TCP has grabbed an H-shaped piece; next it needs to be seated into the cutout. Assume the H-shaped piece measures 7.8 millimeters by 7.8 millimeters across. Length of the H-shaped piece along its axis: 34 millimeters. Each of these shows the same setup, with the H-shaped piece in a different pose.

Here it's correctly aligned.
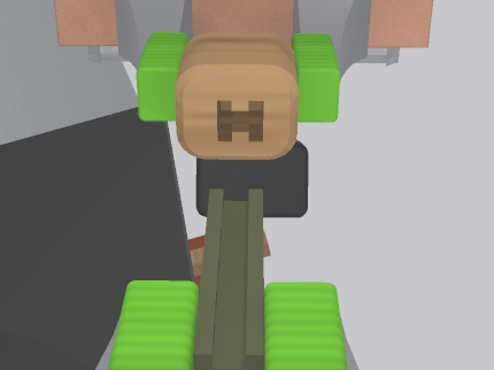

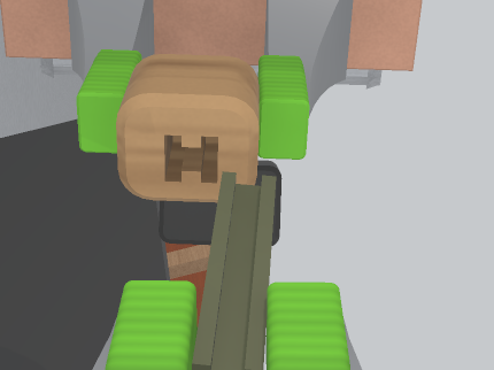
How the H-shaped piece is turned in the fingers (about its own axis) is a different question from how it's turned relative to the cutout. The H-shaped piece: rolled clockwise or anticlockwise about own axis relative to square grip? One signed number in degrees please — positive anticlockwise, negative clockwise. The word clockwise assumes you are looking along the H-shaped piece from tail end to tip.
-3
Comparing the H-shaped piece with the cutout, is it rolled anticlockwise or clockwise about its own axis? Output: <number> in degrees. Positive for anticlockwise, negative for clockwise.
-2
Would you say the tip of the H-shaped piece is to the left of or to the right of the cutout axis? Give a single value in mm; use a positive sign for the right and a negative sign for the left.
+9
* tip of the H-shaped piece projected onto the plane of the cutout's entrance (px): [248, 161]

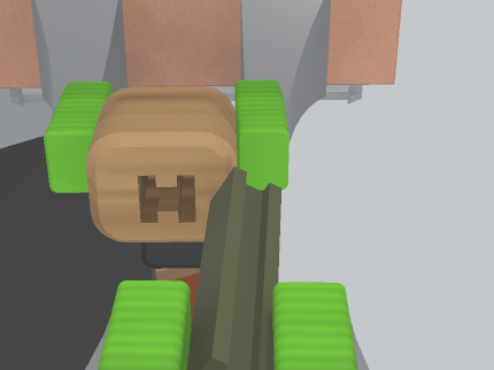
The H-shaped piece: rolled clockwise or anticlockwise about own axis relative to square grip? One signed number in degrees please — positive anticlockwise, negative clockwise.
-28
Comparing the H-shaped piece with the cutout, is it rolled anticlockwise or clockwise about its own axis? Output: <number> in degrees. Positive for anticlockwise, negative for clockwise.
-28
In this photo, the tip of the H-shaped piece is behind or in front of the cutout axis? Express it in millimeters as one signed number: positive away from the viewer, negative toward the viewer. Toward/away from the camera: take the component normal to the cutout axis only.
-2
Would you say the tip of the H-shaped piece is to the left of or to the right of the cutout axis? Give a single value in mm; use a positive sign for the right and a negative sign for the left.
+12
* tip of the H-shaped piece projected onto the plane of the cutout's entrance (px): [245, 188]

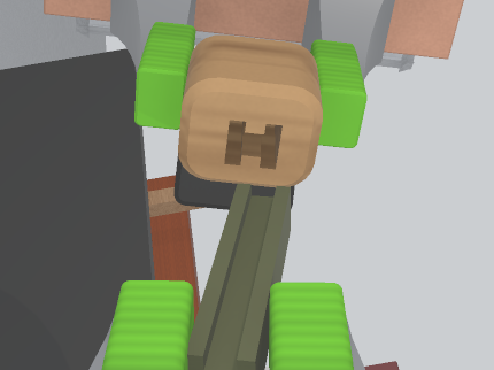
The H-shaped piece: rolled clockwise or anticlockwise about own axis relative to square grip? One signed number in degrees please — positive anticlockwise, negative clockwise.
+2
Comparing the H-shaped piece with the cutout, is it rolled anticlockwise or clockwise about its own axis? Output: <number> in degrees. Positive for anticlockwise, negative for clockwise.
+8
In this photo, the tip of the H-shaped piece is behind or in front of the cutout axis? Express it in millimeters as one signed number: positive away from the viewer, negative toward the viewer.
+3
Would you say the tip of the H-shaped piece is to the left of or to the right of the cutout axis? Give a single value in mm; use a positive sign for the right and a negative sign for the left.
+2
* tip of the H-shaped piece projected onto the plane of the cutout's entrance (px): [264, 160]

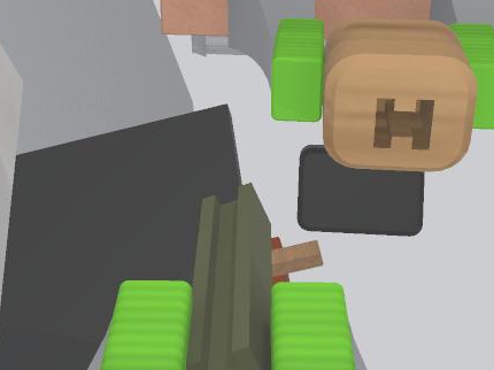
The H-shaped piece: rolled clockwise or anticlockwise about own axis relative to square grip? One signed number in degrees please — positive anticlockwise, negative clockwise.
+22
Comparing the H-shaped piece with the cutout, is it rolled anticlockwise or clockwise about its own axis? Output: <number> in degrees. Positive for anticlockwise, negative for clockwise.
+22
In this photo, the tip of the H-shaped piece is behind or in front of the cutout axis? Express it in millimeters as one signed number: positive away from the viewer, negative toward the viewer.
+10
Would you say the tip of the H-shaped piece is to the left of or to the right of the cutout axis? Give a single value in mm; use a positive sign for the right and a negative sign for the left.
-25
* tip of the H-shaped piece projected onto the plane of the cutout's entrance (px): [242, 181]

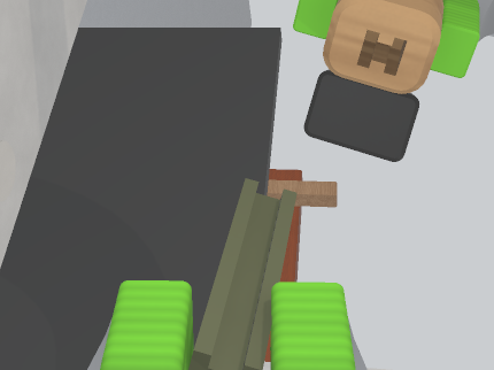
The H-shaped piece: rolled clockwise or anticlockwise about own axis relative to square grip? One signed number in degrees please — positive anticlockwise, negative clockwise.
-12
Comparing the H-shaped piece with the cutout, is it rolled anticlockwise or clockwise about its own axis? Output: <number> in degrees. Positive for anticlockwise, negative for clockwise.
-1
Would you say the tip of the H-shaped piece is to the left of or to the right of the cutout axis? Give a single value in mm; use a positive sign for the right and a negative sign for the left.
-11
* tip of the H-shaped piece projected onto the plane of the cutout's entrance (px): [328, 46]

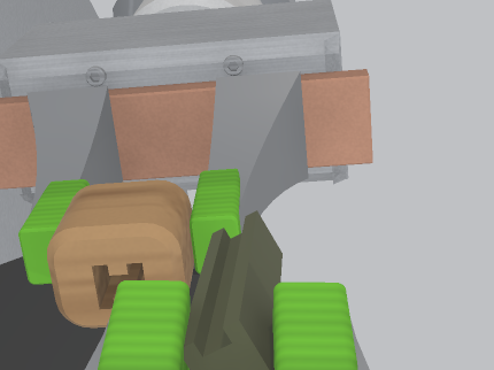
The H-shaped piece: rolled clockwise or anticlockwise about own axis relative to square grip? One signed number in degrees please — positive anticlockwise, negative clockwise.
+30
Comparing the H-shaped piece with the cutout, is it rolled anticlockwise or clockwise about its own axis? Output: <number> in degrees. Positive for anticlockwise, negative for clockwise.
+25
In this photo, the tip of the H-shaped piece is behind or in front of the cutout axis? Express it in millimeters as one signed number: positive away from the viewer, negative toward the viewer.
-16
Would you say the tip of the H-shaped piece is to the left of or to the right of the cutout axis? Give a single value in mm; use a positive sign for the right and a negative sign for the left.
+18
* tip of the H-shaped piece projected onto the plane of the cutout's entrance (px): [248, 222]

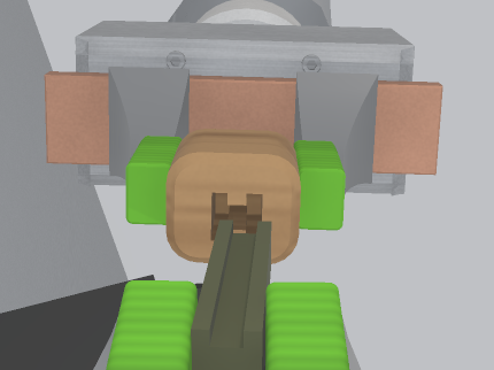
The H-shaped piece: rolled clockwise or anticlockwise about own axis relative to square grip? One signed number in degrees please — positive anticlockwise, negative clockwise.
0
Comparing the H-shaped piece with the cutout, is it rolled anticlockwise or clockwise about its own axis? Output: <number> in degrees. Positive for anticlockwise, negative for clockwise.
+1
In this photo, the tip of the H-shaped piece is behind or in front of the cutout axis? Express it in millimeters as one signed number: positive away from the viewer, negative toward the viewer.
0
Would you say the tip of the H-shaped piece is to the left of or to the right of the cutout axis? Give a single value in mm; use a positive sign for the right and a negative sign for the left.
+2
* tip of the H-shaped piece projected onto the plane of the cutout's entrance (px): [246, 217]
